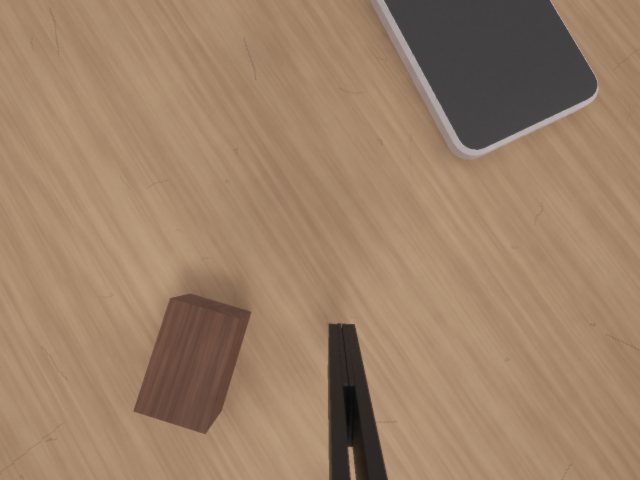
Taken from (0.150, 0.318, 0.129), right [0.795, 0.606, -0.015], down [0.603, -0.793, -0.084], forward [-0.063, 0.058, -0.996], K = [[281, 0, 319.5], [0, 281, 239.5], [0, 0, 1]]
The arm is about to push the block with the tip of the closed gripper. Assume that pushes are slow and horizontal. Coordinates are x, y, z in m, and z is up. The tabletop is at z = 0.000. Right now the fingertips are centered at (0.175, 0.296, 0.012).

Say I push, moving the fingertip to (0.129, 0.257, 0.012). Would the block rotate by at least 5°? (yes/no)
yes
